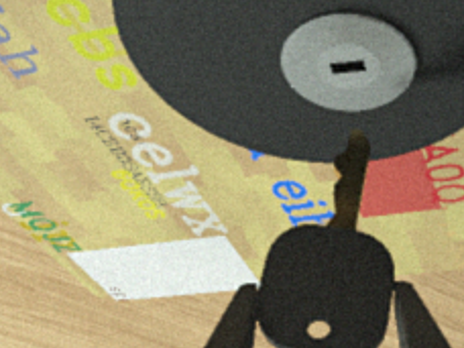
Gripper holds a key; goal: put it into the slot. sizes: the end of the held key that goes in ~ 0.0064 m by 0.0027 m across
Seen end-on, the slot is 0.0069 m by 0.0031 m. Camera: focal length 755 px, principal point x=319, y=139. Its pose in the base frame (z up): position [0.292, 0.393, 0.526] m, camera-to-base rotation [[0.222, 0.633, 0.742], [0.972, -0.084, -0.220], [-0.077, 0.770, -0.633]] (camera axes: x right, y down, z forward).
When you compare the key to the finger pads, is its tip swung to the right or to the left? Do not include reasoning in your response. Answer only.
Right
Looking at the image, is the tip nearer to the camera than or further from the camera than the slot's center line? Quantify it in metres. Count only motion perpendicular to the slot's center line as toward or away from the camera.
Further, 0.0079 m
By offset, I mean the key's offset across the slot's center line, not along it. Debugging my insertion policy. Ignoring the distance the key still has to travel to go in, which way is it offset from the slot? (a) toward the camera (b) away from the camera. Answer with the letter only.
b
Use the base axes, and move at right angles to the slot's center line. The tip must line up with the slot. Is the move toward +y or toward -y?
-y
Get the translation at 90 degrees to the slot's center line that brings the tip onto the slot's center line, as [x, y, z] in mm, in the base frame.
[-8.3, -0.6, 0.0]
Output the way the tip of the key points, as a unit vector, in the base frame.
[-0.11, 0.14, -0.98]
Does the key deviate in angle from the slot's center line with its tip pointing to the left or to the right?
Right
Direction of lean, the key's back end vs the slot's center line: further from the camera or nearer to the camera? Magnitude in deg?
Further, 8.3 deg
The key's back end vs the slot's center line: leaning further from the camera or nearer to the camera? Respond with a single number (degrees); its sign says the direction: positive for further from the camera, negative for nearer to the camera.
8.3
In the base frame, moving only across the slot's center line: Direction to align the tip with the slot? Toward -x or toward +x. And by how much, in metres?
-x, 0.0083 m
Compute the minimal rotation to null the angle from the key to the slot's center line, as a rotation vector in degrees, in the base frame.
[-8, -7, 0]
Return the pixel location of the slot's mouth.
x=347, y=67
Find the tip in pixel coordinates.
x=356, y=133
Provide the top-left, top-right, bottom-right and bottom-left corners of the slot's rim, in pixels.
x=329, y=63, x=363, y=59, x=366, y=70, x=332, y=74
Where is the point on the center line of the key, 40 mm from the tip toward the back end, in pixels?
x=318, y=331
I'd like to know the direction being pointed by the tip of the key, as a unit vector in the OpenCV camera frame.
[0.19, -0.84, 0.51]
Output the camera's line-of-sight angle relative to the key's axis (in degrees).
58.4 deg
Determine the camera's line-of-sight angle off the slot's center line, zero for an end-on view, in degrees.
45.1 deg
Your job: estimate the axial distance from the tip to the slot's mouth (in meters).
0.0101 m
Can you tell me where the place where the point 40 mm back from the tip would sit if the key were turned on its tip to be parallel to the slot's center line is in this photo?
x=345, y=322
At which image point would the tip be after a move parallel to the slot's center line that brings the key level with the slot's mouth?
x=358, y=95
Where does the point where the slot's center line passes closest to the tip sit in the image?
x=345, y=105
